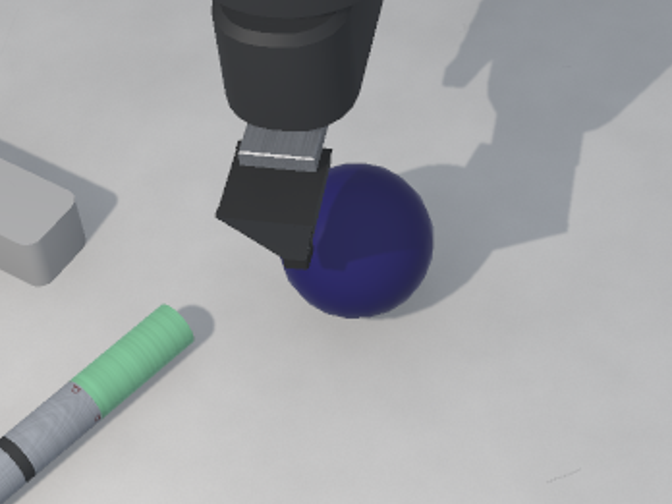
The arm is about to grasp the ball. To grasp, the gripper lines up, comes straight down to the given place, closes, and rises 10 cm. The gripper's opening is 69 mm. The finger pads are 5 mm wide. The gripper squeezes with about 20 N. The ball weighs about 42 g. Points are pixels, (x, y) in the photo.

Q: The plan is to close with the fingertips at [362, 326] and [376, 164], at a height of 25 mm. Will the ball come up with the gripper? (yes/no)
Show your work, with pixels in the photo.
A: Way in: clear.
The fingers overlap it by 26 mm from their tips.
Width at the pads: 50 mm
Once gripped, the pads press on it head-on.
Weight: about 42 g
Center of mass: [356, 240], 4 mm horizontally from the middle of where it's gripped
The pads can hold that.
Answer: yes
